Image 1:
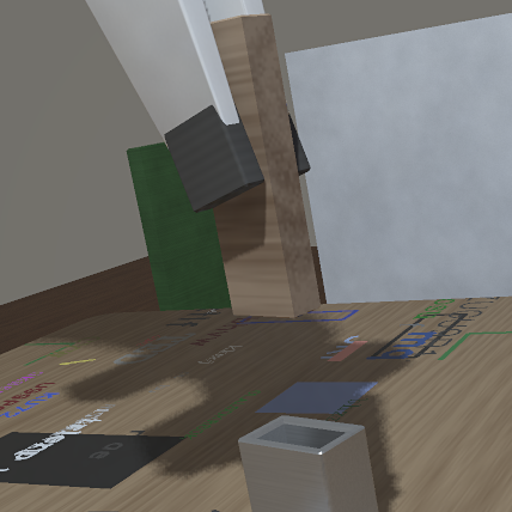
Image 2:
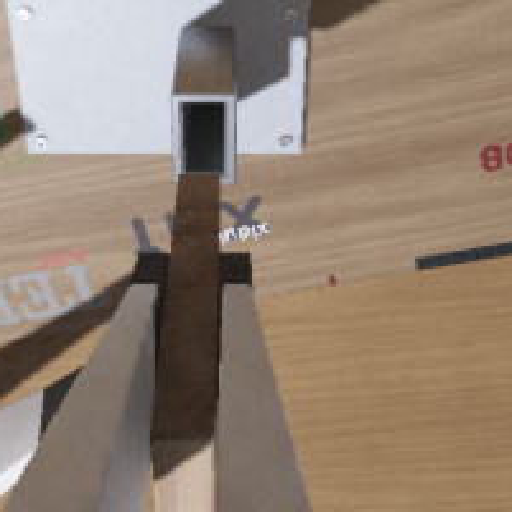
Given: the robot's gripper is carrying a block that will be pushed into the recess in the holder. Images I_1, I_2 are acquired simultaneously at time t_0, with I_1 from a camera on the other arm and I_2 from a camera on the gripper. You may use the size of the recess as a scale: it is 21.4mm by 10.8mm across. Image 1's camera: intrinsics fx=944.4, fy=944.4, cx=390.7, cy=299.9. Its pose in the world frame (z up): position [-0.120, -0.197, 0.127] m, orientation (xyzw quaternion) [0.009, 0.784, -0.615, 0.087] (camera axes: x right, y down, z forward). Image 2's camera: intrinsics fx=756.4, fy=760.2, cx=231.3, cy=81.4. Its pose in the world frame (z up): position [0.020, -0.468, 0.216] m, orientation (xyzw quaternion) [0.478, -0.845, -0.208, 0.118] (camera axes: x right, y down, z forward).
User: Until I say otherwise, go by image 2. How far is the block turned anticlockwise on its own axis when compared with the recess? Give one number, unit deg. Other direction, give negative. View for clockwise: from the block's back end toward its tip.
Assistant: 0
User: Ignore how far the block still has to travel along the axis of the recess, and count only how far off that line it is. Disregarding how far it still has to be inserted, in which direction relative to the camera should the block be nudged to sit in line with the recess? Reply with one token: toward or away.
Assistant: away
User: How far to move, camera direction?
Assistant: 1 mm away from the camera.
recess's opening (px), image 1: (300, 432)
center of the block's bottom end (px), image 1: (276, 312)
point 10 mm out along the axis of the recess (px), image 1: (293, 393)
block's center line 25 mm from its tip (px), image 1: (257, 207)
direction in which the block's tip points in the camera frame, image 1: [0.15, 0.96, 0.23]
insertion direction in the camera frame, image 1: [0.15, 0.96, 0.23]
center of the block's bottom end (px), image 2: (200, 209)
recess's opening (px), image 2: (203, 140)
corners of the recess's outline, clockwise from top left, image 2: (182, 104), (224, 104), (224, 174), (184, 174)
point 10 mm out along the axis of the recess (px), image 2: (202, 161)
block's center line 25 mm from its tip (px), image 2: (195, 287)
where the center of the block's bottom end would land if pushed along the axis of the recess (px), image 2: (204, 138)
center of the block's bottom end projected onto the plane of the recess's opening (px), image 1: (298, 432)
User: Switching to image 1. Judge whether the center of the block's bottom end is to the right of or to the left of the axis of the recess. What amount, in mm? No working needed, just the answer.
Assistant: 0 mm
